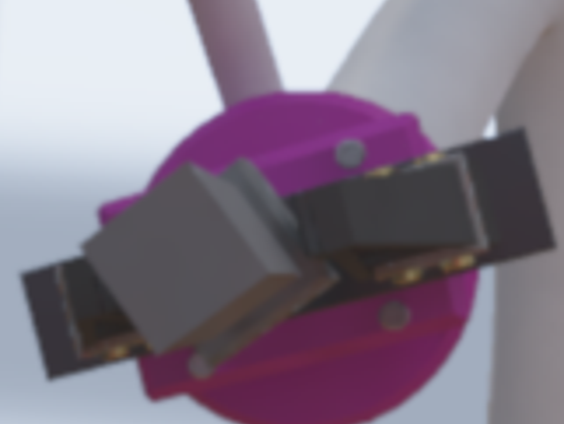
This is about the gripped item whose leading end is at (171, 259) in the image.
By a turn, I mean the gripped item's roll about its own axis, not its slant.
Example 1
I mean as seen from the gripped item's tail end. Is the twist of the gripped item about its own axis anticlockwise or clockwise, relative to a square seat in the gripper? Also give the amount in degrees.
21° clockwise
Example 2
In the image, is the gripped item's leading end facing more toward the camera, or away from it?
toward
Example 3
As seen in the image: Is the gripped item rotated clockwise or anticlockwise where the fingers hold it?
anticlockwise
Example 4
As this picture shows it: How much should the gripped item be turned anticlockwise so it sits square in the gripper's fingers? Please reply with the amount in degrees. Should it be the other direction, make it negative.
-21
